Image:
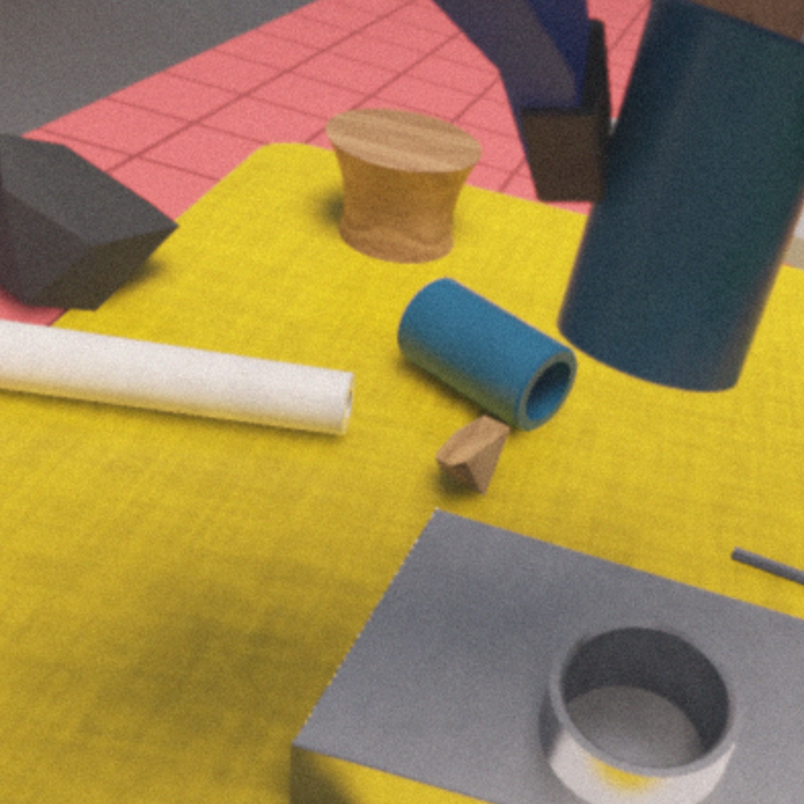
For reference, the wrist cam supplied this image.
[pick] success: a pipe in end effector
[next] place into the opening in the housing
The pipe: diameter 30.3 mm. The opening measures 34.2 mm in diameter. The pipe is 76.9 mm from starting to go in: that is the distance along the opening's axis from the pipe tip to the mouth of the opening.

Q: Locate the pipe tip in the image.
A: (648, 348)

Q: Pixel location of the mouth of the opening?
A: (649, 688)

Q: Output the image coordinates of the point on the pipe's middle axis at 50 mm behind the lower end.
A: (757, 27)

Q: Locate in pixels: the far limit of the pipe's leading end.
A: (660, 324)

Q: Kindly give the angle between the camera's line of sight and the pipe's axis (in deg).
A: 72°

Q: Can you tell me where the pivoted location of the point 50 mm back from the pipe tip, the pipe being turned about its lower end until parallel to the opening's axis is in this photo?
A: (733, 29)

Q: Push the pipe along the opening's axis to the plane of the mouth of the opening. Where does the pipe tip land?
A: (565, 665)

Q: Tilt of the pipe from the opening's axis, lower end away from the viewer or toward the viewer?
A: Toward

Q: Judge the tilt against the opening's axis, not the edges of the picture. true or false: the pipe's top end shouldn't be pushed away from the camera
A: true

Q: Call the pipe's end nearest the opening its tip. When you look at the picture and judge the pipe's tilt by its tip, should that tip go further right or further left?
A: The tip should go further right.

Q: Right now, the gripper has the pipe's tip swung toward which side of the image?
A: Left

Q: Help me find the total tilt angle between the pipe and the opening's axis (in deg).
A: 14°
